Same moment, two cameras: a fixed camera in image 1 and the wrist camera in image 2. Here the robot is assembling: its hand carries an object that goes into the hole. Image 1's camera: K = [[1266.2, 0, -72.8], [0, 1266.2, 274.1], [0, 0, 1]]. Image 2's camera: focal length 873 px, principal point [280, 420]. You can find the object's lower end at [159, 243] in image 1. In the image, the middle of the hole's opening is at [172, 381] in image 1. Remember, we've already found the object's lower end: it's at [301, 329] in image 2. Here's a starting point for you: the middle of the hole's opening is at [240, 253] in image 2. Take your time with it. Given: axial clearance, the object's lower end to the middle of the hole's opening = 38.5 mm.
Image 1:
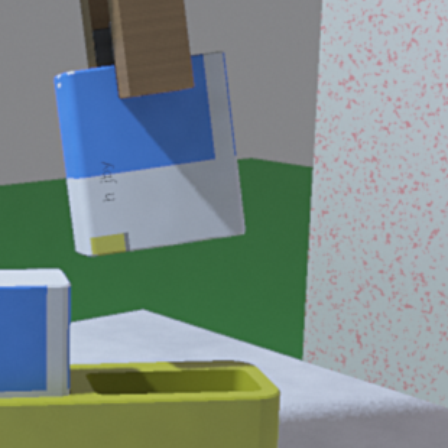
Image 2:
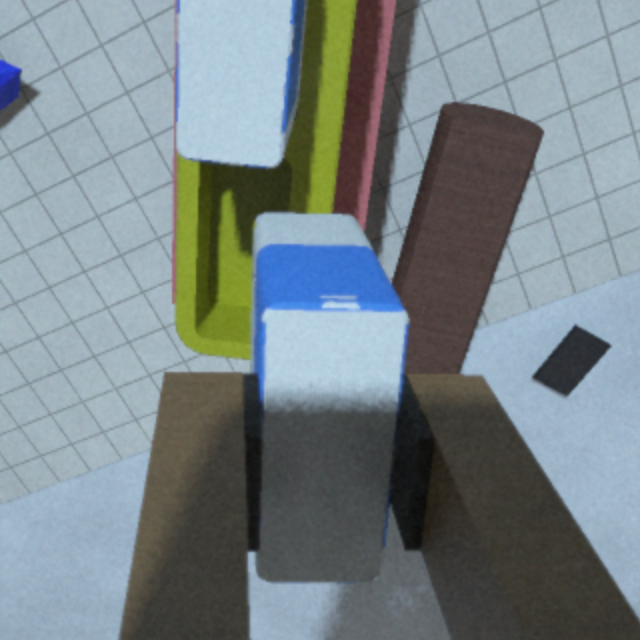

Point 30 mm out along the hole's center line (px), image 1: [175, 283]
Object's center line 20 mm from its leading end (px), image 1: [151, 177]
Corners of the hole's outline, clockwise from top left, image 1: [83, 372], [243, 368], [265, 391], [95, 395]
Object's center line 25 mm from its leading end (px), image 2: [311, 377]
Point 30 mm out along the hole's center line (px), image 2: [223, 306]
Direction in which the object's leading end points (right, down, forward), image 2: [-0.05, -0.45, 0.89]
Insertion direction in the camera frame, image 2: [0.09, -0.54, 0.84]
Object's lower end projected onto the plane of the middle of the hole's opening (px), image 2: [312, 258]
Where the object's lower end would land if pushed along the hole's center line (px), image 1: [156, 364]

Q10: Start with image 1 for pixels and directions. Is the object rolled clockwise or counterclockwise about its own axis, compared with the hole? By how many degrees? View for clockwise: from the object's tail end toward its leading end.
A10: Counterclockwise, 3°

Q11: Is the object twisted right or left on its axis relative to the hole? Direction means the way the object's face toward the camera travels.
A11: Right

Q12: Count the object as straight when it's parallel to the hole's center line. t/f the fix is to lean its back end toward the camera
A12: true

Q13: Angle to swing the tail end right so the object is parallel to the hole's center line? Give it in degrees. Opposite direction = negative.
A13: 8

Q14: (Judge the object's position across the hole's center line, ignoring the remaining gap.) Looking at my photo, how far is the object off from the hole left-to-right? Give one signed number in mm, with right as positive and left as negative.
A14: -4.9 mm

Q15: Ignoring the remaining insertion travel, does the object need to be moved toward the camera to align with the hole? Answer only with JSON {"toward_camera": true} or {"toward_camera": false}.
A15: {"toward_camera": true}

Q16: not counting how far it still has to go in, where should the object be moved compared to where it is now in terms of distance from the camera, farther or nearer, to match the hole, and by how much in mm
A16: nearer, 17.0 mm

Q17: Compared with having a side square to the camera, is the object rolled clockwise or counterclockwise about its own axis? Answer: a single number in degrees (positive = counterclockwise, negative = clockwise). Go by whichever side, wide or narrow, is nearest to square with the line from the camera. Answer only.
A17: 14
